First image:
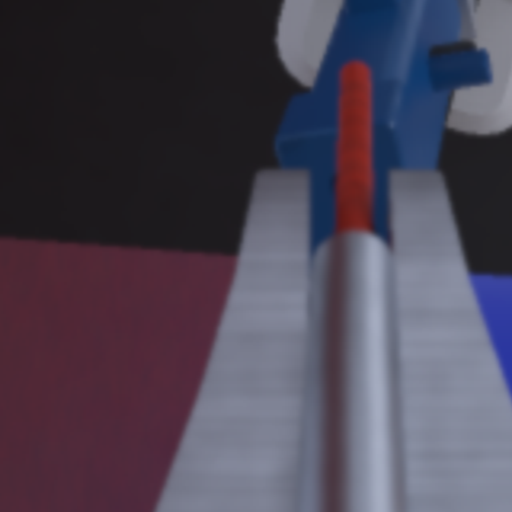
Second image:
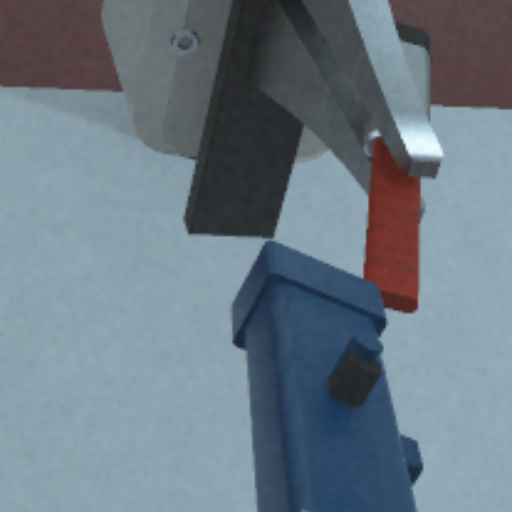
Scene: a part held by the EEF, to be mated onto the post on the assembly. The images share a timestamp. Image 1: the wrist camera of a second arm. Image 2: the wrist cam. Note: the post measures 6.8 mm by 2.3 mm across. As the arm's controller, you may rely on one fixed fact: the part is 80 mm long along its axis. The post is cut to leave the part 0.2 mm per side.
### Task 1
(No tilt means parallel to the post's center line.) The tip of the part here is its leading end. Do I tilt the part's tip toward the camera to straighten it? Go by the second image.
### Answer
Yes.
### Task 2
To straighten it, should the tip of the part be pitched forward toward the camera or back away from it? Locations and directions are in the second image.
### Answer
The tip should be pitched forward toward the camera.
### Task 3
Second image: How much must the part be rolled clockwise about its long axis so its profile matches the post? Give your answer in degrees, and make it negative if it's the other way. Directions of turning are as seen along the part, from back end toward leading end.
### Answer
-14
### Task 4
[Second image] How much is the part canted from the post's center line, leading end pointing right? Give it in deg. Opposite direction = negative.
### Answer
-8
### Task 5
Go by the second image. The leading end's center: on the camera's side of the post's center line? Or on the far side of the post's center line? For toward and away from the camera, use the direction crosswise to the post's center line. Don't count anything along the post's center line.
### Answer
camera's side
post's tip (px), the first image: [355, 103]
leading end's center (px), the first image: [353, 211]
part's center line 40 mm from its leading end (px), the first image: [402, 21]
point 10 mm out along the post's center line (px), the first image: [355, 66]
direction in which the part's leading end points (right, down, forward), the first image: [-0.14, 0.27, -0.95]
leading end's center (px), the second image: [305, 296]
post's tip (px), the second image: [390, 300]
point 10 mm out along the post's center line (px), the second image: [387, 351]
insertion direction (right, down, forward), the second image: [0.04, -0.58, 0.82]
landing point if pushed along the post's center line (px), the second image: [307, 281]
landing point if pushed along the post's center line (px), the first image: [353, 226]
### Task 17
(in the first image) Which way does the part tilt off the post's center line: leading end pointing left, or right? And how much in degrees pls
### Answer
left, 7 degrees
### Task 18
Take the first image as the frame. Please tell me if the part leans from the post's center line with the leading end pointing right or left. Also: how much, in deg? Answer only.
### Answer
left, 7 degrees
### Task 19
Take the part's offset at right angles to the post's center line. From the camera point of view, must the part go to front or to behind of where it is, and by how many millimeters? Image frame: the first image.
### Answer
To front, 10 mm
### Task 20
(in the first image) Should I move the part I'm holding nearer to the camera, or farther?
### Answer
I should move it nearer.
